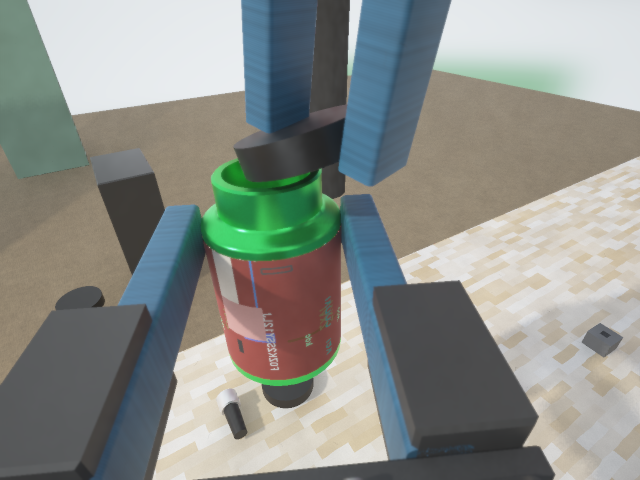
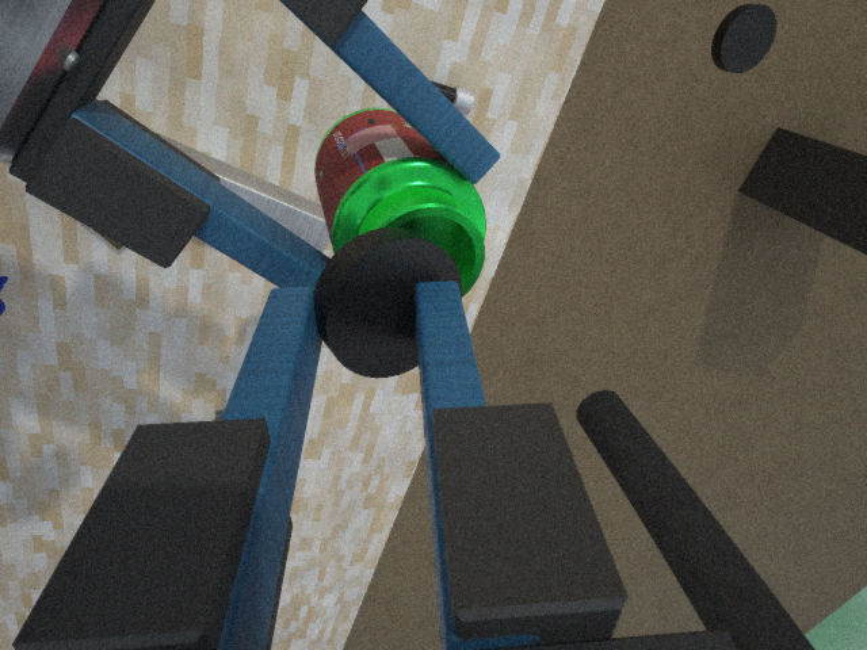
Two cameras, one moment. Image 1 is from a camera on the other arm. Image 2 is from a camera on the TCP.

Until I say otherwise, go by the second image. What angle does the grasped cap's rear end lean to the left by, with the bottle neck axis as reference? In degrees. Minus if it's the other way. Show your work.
Leading end at (382, 297)
10 mm back along its center line: (396, 310)
If it were straight, that would be at (388, 314)
The difference has a component of 9.2 px to the right
At about 3.3 px/mm, that's 9.2 / 3.3 = 2.8 mm
Its rear end leans asin(2.8 / 10) = 16° that way, so its leading end points to the left
=> -16
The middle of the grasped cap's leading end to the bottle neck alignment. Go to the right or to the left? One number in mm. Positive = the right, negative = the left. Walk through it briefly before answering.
Leading end at (382, 297), bottle neck at (426, 264)
Gap along the axis ≈ 7.2 mm
Pushed straight on, it lands at (378, 285)
Its miss has a component of 52.8 px to the left
Scale that way ≈ 3.04 px/mm
Offset = 52.8 / 3.04 = 17.4 mm
=> 17.4
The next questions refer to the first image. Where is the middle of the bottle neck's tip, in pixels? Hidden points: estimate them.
(266, 170)
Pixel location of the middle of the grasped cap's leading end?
(307, 156)
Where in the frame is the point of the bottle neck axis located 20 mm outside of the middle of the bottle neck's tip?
(260, 116)
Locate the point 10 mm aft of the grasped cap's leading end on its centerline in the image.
(298, 128)
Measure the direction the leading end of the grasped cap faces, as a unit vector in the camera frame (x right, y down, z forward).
[0.29, 0.87, 0.41]
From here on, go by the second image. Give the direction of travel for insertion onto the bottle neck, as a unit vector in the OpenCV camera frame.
[-0.27, -0.57, 0.77]
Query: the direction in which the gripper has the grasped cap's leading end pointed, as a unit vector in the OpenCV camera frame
[-0.52, -0.44, 0.74]
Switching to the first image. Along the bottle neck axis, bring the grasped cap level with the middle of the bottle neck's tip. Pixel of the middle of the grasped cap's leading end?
(308, 175)
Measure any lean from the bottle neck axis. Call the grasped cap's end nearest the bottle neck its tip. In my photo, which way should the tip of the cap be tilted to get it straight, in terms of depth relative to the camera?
Away from the camera
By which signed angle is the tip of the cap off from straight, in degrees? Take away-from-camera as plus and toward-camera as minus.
-8°
